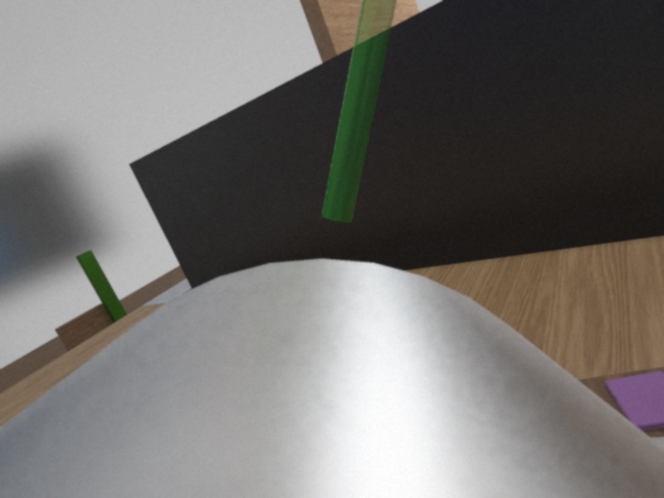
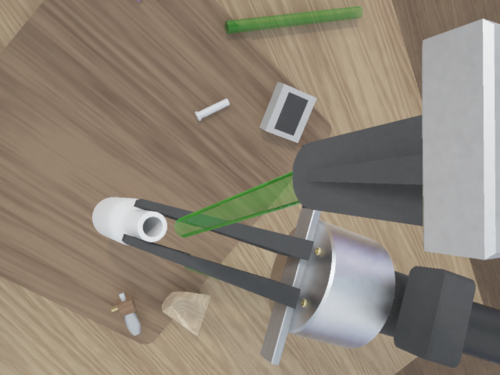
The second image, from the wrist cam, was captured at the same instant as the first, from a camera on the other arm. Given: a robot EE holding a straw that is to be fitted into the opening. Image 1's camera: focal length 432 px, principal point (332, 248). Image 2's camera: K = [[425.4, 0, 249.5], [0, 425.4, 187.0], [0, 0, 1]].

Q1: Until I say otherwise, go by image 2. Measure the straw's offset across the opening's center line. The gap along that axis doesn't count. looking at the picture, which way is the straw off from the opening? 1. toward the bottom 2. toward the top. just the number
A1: 2

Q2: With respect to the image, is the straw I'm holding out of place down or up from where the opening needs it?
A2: up

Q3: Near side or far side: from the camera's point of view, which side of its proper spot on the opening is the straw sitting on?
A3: Far side

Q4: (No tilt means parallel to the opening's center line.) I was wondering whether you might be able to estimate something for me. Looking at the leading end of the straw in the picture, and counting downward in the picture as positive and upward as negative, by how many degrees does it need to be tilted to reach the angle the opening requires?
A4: -11°

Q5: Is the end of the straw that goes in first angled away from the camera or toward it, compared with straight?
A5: away

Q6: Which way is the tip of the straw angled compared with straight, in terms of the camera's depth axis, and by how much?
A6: Away from the camera, 3°
